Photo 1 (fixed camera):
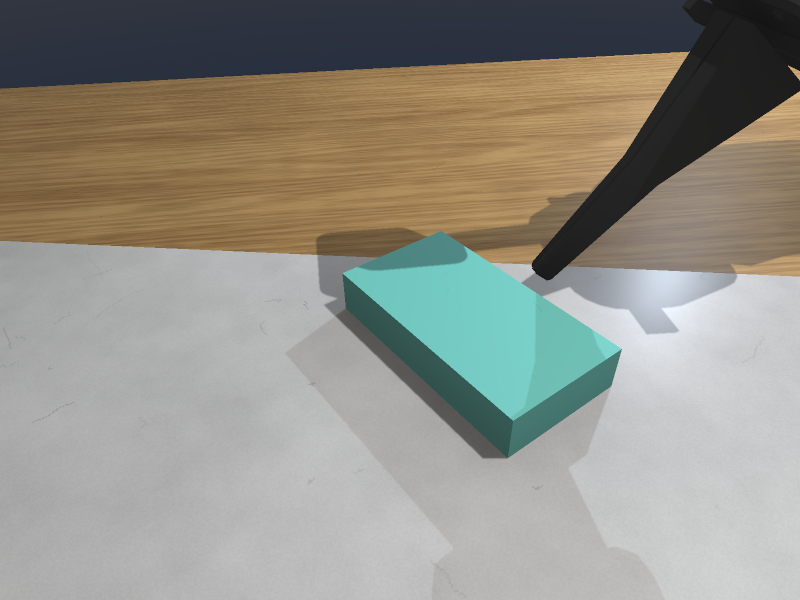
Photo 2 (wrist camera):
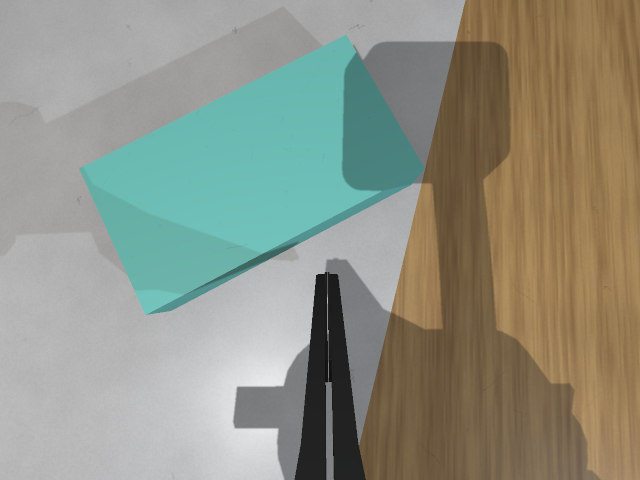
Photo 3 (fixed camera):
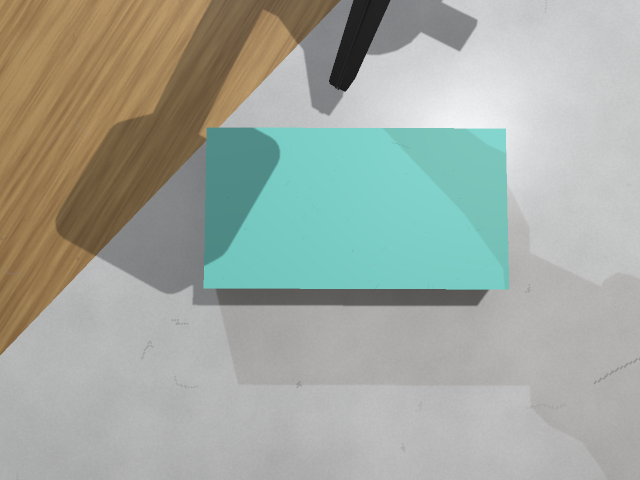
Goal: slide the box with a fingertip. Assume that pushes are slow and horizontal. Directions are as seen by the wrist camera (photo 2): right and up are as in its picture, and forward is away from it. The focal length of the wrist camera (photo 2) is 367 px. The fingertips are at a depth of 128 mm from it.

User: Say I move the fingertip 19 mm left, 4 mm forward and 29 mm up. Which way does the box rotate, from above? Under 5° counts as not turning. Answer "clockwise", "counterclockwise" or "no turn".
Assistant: no turn
